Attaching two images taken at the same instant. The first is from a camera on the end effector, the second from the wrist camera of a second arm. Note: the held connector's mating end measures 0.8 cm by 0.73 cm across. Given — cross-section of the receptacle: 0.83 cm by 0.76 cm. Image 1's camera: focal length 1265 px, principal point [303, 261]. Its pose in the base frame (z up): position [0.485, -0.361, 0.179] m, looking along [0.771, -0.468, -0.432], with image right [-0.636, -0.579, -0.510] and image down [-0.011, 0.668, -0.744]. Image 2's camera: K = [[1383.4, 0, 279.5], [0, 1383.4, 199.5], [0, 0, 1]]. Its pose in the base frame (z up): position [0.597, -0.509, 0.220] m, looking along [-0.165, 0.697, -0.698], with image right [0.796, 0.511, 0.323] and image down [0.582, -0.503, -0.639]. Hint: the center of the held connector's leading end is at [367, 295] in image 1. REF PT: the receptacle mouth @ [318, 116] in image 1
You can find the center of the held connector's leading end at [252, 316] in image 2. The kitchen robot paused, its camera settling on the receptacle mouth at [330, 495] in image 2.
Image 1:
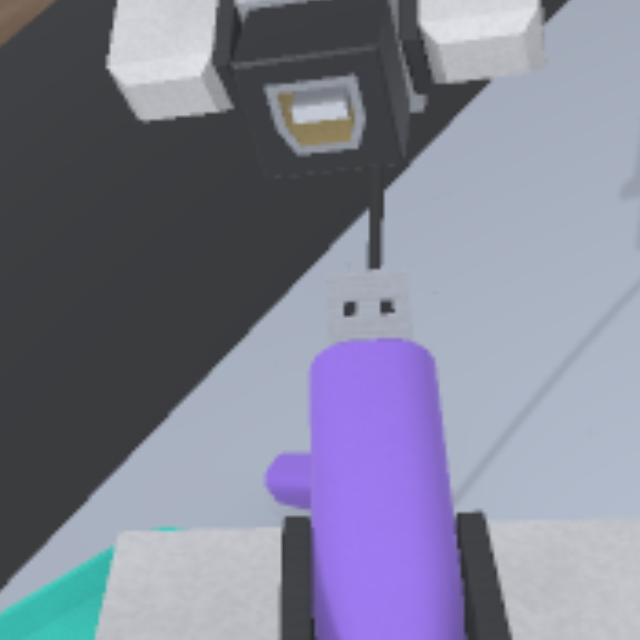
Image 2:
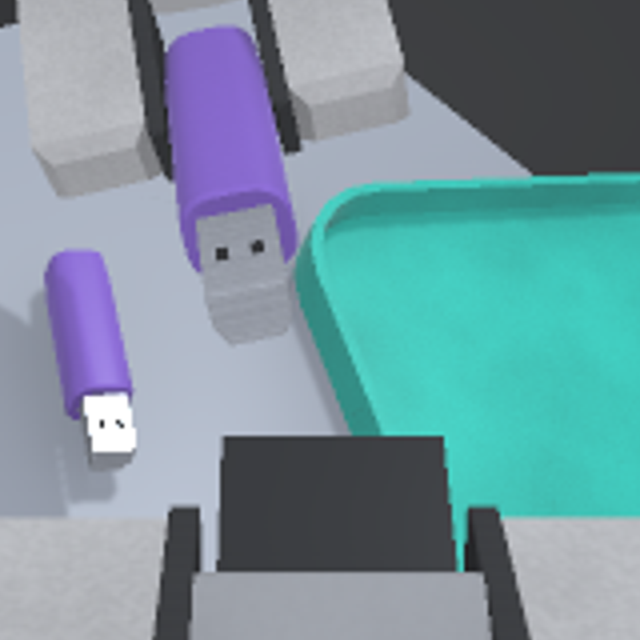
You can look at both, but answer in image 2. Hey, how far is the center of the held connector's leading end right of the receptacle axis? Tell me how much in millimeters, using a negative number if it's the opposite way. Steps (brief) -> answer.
Tip at [252, 316], receptacle at [330, 495]
Gap along the axis ≈ 25.3 mm
Pushed straight in, it lands at [247, 537]
Its miss has a component of 82.4 px left
Scale that way ≈ 12.17 px/mm
Offset = 82.4 / 12.17 = 6.8 mm
Final answer: -6.8
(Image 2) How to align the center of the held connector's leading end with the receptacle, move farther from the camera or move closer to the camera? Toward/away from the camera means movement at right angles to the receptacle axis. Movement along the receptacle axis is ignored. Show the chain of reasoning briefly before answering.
Image 2: tip at [252, 316], receptacle at [330, 495]
Image 1: tip at [367, 295], receptacle at [318, 116]
Let g be the gap along the axis, d the offset away from image 2's camera, and s the offset to the right in image 2
s ≈ -6.8 mm
In image 2 it looks 17.2 mm out along the axis: 0.81 g - 0.59 d - 0.02 s = 17.2
In image 1 it looks 16.7 mm out along the axis: 0.56 g + 0.77 d + 0.3 s = 16.7
Solving: g = 25.4 mm, d = 5.9 mm
Final answer: Closer
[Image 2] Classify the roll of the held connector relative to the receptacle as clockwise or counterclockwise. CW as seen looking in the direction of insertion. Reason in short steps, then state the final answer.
Across its tip, its midline runs from [212, 324] to [292, 307]
Matched to the receptacle, that would run from [211, 319] to [293, 312]
So it's rolled about 9° clockwise
Final answer: Clockwise
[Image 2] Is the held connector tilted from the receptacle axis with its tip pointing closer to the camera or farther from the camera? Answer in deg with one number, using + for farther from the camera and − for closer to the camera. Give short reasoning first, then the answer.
Tip at [252, 316]
30 mm back along its center line: [224, 134]
If it were straight, that would be at [256, 122]
The difference has a component of 10.5 px farther from the camera
At about 6.85 px/mm, that's 10.5 / 6.85 = 1.5 mm
Its tail end leans asin(1.5 / 30) = 3° that way, so its tip points closer to the camera
Final answer: -3
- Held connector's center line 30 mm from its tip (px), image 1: [383, 539]
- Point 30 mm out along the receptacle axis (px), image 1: [283, 288]
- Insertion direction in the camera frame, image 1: [0.12, -0.64, 0.76]
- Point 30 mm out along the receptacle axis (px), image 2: [321, 239]
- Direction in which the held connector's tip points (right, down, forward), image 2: [0.12, 0.62, -0.77]
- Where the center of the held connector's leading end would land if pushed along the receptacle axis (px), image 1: [385, 151]
